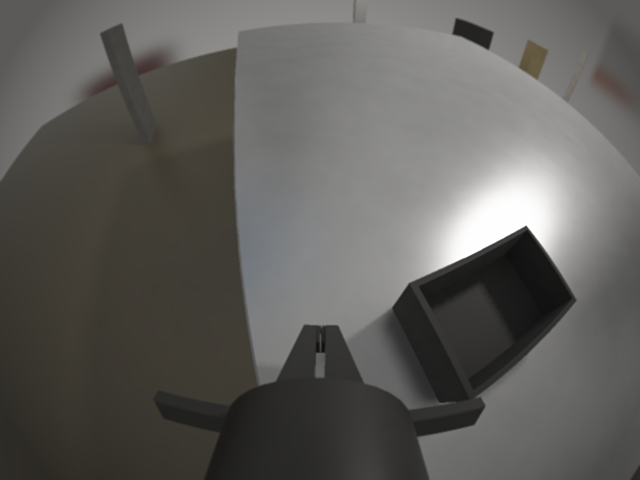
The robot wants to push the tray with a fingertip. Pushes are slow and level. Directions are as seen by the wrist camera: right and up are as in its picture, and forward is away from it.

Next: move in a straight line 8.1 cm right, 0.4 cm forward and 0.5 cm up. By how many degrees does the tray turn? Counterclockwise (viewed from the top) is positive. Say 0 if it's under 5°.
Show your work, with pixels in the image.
The push goes from [321, 330] to [452, 313].
In the image, it goes mostly right.
The center of mass is at [491, 309]. Projected to the push's height, it's at [498, 304].
The push's line passes through the center of mass.
Pushing right, through the center of mass, slides it with almost no turn.
Answer: 0

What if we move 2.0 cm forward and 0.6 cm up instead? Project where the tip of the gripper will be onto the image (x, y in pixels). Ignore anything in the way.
[320, 311]

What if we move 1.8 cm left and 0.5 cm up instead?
[288, 321]
